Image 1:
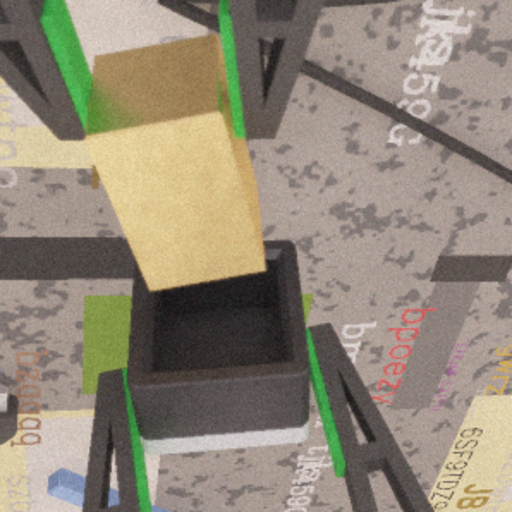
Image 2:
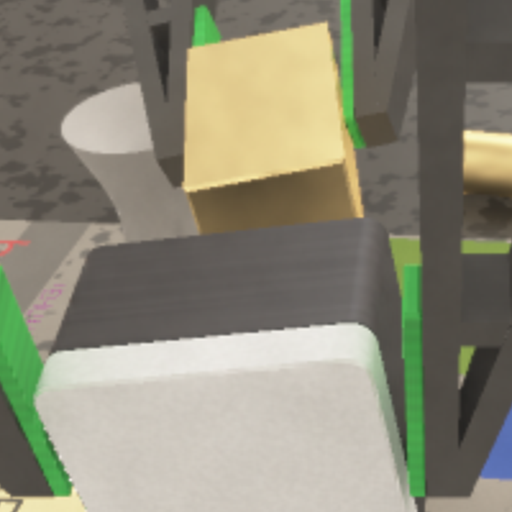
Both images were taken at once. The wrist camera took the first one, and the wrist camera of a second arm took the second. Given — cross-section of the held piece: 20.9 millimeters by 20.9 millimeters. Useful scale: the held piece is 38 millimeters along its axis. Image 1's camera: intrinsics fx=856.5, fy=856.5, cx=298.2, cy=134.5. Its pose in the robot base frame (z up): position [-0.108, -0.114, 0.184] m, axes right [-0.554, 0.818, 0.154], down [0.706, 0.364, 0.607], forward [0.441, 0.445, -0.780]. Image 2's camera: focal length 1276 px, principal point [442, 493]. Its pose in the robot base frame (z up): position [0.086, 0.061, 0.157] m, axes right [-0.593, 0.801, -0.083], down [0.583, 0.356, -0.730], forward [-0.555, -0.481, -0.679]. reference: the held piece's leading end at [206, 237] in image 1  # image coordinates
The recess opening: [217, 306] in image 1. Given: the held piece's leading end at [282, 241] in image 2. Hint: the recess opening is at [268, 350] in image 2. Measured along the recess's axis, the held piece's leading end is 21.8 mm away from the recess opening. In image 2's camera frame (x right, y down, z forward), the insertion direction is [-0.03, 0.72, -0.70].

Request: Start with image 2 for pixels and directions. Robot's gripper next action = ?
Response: Tilt the held piece's rear end 9° right, pivoting on its leading end. Then slide it straight in.

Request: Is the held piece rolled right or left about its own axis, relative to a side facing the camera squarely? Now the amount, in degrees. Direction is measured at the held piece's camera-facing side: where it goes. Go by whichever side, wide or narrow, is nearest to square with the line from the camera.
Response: left, 10°

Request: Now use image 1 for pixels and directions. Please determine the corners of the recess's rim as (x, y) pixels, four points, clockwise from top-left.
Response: [154, 262], [276, 254], [286, 355], [150, 366]

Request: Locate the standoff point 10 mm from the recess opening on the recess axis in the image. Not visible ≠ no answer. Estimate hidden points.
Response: [214, 275]

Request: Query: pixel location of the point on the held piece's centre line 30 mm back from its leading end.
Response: [166, 119]

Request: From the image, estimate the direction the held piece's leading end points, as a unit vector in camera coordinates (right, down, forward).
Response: [0.15, 0.72, 0.68]

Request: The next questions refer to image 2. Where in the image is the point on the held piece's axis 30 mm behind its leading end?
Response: [275, 124]

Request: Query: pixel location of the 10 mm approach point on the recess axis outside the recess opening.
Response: [277, 300]

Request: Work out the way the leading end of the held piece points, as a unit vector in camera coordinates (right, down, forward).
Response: [0.12, 0.72, -0.69]

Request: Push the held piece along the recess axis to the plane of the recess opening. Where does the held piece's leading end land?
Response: [261, 345]

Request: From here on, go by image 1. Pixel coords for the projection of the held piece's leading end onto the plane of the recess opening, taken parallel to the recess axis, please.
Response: [214, 310]

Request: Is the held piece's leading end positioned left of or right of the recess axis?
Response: left

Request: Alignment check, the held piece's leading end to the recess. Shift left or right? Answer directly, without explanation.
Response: right
